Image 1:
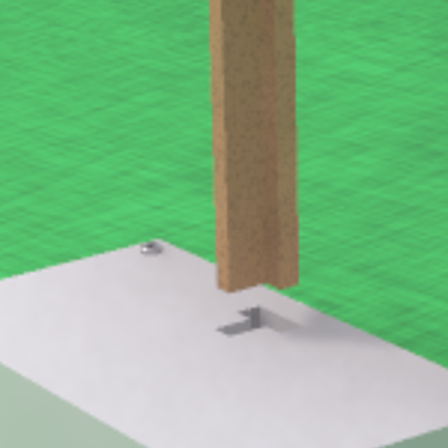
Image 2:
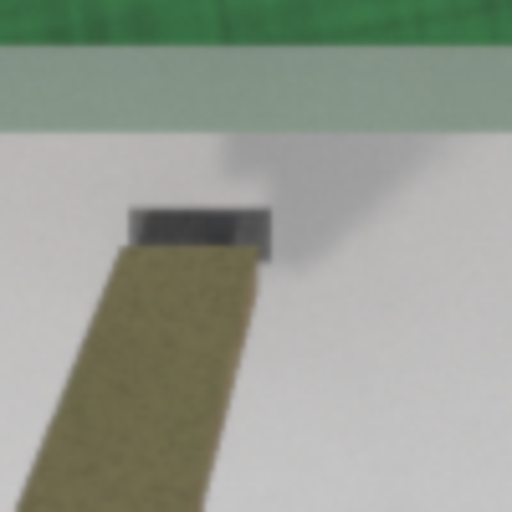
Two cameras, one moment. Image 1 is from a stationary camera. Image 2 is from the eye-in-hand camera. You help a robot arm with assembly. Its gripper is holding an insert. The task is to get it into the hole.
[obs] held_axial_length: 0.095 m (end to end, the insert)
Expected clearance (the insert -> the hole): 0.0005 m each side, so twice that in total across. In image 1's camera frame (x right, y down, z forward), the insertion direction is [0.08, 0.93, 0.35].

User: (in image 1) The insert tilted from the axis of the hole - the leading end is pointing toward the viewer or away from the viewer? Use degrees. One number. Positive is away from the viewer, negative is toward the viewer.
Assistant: 0
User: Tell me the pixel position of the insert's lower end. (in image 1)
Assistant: (250, 283)
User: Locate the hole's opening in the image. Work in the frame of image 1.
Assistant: (251, 324)
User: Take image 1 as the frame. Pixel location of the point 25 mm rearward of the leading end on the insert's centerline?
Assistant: (247, 155)
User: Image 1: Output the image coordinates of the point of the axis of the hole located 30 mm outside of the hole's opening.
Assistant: (248, 171)
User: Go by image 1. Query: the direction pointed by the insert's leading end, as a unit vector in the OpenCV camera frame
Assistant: [0.08, 0.93, 0.35]
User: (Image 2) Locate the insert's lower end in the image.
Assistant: (189, 314)
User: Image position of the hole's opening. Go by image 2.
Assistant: (200, 279)
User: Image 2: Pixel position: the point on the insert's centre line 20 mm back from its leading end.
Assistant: (159, 411)
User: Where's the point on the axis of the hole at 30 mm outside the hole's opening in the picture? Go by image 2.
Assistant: (156, 420)
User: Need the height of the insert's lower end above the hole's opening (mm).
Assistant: 8.1
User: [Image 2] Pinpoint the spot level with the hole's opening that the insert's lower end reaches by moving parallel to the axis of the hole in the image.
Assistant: (200, 280)
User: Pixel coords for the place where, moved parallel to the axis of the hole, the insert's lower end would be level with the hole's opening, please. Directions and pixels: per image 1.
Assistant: (251, 324)
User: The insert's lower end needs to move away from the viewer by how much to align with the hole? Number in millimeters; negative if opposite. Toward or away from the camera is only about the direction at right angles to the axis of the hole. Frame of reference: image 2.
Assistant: 0.0
